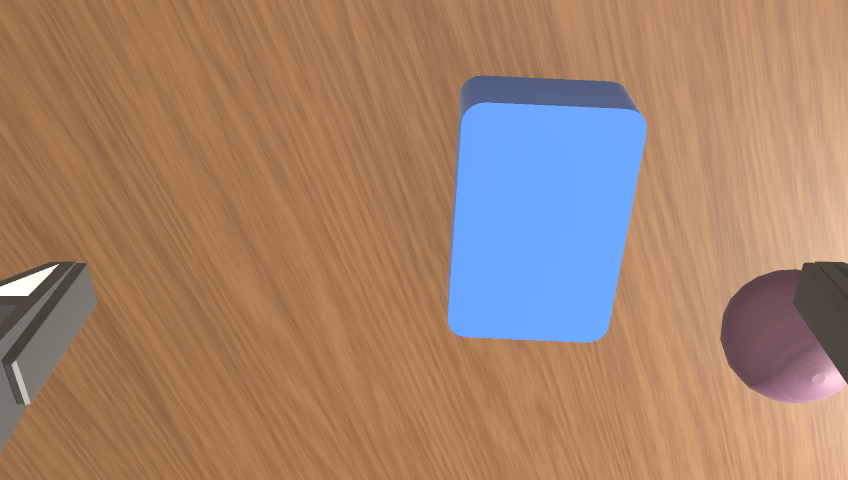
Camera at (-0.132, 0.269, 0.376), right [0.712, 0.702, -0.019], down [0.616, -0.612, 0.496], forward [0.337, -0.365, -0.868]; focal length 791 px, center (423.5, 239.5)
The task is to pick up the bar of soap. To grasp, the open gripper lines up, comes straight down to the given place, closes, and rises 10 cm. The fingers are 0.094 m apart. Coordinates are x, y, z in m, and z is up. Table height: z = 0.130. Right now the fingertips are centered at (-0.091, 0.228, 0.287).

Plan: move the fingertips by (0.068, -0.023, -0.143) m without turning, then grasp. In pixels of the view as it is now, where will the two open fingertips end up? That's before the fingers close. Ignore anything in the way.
(395, 213) and (680, 212)

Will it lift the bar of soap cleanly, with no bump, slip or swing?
Yes.

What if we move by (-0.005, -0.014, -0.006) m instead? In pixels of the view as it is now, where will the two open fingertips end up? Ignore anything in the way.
(29, 297) and (674, 298)

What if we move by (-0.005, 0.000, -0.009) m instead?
(85, 227) and (751, 226)
